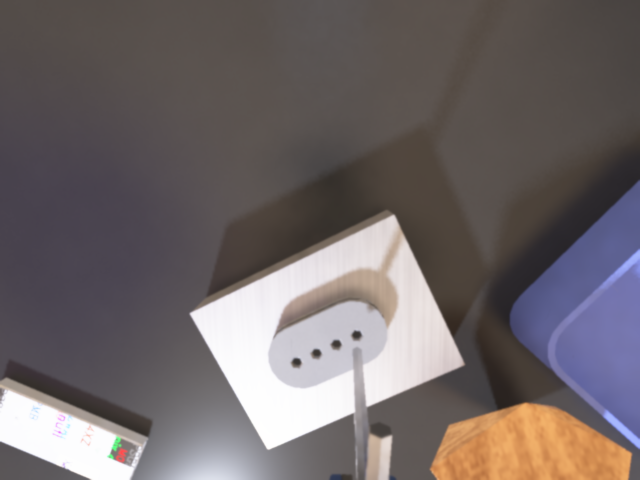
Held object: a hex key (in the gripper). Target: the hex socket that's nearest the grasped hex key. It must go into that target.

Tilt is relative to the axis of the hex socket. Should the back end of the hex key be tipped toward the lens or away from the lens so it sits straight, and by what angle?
Toward the lens, 2°
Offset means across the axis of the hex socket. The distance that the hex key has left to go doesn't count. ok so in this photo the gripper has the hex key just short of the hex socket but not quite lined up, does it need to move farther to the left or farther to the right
farther to the right
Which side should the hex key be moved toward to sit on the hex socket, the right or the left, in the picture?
right
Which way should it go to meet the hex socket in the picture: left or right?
Right
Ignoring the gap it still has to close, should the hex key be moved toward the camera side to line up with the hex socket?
Yes
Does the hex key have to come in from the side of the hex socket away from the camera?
Yes
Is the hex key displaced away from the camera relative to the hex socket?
Yes
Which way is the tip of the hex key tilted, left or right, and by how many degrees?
Right, 2 degrees
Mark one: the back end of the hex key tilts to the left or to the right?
left
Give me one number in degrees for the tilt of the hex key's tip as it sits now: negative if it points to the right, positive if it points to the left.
-2°
